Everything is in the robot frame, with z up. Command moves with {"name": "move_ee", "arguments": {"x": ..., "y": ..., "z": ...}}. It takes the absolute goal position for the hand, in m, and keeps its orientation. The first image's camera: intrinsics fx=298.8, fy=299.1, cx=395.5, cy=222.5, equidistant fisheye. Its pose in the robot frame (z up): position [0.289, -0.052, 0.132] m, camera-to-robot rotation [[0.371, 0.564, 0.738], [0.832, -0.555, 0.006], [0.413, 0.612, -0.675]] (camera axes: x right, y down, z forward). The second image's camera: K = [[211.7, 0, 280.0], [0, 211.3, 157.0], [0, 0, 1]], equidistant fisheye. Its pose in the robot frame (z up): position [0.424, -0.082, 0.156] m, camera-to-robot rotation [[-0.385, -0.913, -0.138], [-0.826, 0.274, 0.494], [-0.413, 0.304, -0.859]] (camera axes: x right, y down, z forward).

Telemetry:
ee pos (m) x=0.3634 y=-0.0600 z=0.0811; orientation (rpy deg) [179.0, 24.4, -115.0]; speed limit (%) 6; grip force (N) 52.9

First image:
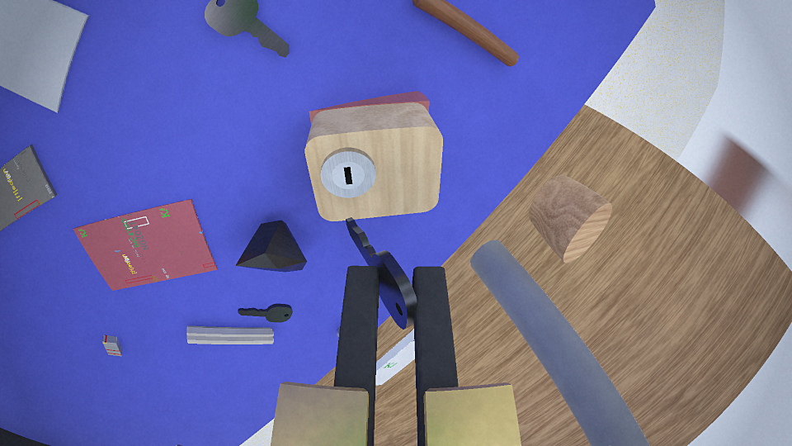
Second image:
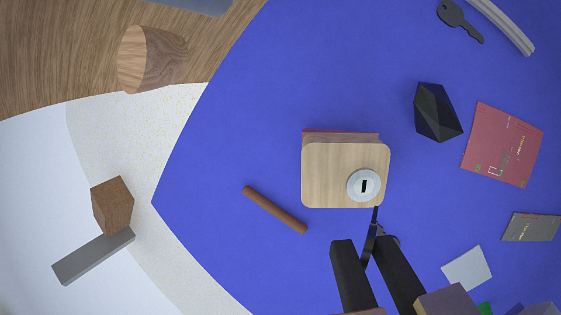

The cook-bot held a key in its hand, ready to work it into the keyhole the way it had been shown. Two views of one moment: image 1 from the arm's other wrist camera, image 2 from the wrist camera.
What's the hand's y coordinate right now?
-0.0600 m
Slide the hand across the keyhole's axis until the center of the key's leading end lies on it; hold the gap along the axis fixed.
{"name": "move_ee", "arguments": {"x": 0.3632, "y": -0.0599, "z": 0.0811}}
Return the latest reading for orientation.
[179.0, 24.4, -115.0]
